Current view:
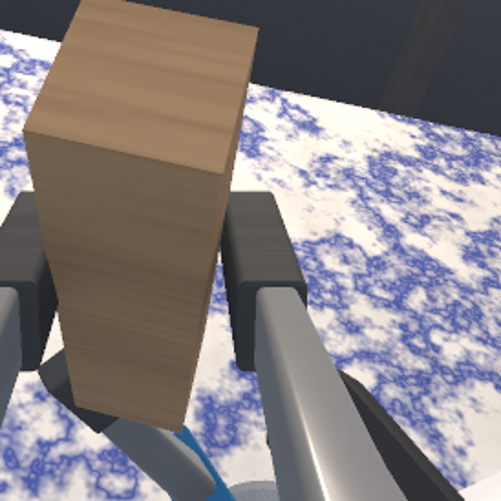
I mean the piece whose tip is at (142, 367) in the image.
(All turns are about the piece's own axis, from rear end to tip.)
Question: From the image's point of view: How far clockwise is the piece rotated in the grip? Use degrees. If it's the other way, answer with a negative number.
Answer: 14
